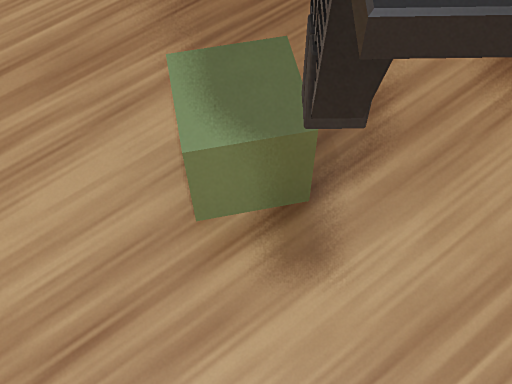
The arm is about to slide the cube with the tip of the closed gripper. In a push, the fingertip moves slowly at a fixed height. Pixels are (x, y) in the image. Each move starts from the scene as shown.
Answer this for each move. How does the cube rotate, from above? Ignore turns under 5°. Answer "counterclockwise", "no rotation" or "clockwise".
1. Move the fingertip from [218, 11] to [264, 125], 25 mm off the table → clockwise
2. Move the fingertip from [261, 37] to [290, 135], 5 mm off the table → clockwise
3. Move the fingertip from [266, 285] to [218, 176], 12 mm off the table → clockwise
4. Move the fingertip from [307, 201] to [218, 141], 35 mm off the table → clockwise
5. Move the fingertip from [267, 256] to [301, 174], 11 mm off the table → counterclockwise
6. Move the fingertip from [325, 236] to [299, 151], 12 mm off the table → counterclockwise
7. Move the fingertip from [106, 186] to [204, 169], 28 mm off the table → counterclockwise
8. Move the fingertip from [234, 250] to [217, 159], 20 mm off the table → clockwise
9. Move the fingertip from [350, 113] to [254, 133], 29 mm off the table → clockwise
